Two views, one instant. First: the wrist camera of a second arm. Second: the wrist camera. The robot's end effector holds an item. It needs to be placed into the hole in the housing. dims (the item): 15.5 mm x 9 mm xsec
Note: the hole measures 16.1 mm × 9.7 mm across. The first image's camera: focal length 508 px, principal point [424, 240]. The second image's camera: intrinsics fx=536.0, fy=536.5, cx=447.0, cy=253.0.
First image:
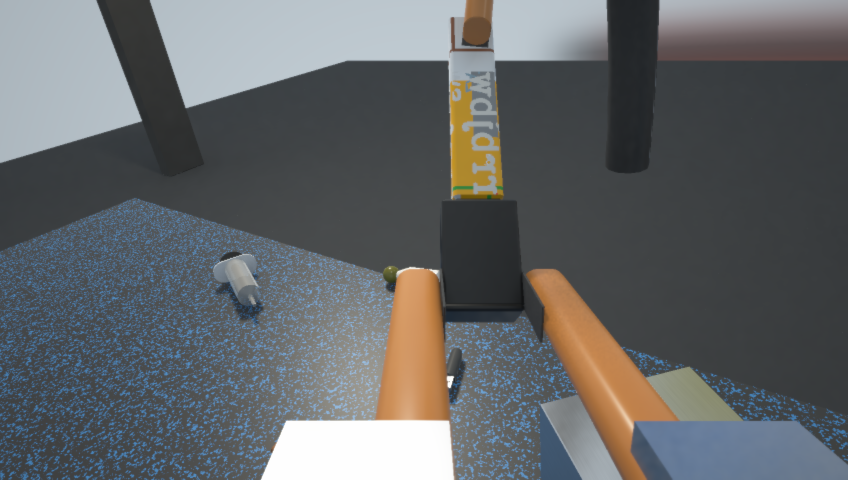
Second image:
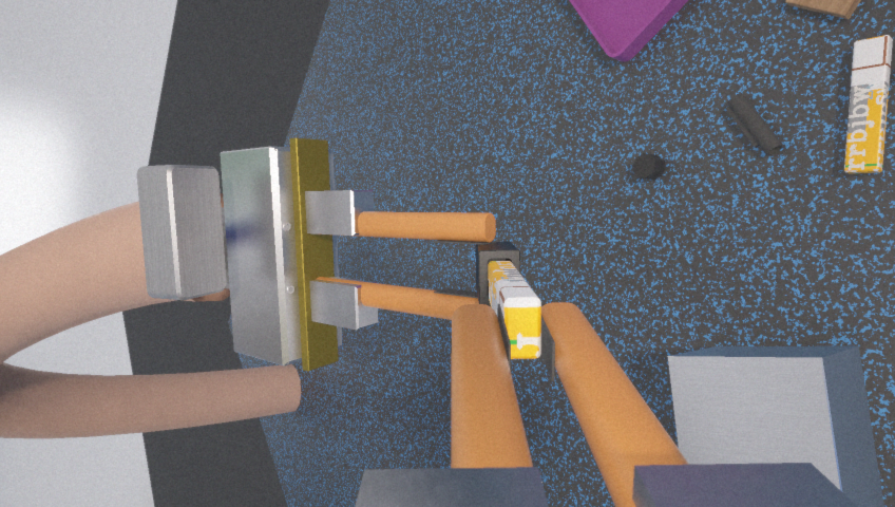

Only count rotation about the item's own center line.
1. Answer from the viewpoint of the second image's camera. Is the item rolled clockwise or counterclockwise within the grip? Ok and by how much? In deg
0°
